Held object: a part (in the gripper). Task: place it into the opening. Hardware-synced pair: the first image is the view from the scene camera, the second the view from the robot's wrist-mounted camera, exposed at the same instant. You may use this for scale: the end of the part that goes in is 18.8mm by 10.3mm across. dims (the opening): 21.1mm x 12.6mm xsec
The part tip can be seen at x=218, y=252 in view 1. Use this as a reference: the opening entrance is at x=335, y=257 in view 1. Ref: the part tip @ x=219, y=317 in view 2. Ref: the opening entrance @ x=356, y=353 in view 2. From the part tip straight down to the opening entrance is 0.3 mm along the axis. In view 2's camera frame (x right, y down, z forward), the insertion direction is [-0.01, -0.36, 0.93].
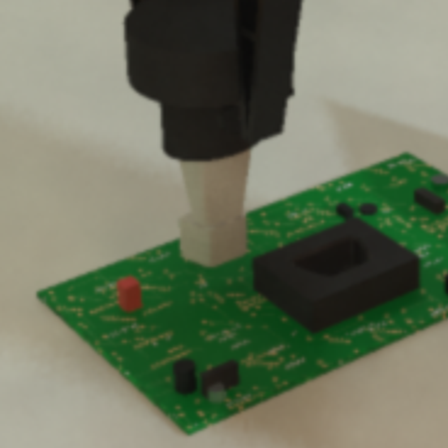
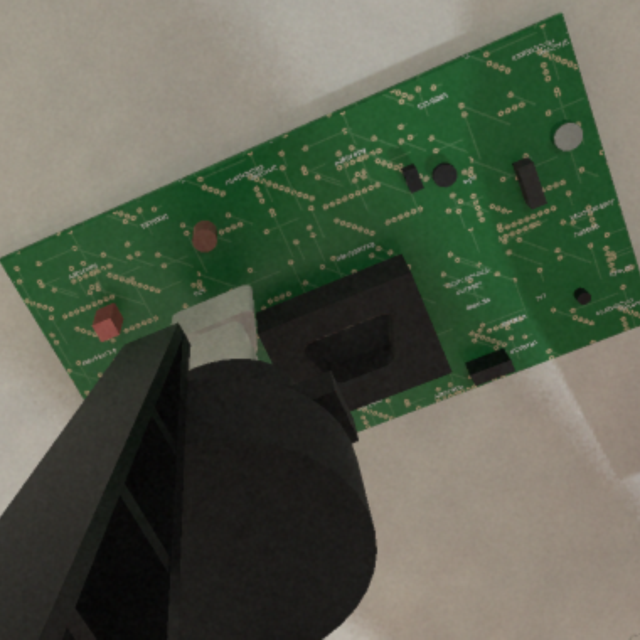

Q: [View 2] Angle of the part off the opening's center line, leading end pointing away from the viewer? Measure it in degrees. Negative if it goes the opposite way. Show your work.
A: If it were straight, the part would be seen about 28° from end-on
It's seen about 29° from end-on
Its tail end leans 29 - 28 = 1° away from the viewer, so its leading end points toward the viewer
So: -1
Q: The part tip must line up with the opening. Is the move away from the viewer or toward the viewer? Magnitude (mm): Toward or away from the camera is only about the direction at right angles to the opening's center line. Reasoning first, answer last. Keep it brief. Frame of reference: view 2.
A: View 2: leading end at x=219, y=317, opening at x=356, y=353
View 1: leading end at x=218, y=252, opening at x=335, y=257
Let g be the gap along the axis, d the offset away from view 2's camera, and s the offset to the right in view 2
s ≈ -28.5 mm
In view 2 it looks -15.2 mm out along the axis: 0.53 g + 0.84 d + 0.12 s = -15.2
In view 1 it looks 1.6 mm out along the axis: 0.85 g - 0.49 d + 0.19 s = 1.6
Solving: g = 0.1 mm, d = -14.1 mm
So: away, 14.1 mm
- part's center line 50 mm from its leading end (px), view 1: x=212, y=86
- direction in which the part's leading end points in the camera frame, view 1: [0.02, 0.88, 0.47]
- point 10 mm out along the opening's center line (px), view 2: x=363, y=378
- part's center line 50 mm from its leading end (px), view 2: x=220, y=470
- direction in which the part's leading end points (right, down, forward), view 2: [-0.02, -0.38, 0.93]
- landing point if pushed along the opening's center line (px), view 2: x=219, y=316
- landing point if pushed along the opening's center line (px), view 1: x=219, y=253
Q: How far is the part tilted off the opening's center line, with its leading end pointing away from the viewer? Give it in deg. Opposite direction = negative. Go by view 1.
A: +1
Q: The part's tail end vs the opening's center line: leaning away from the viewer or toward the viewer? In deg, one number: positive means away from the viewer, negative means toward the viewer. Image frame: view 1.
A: -1
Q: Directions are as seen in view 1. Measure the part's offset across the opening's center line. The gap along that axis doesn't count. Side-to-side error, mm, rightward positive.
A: -31.5 mm
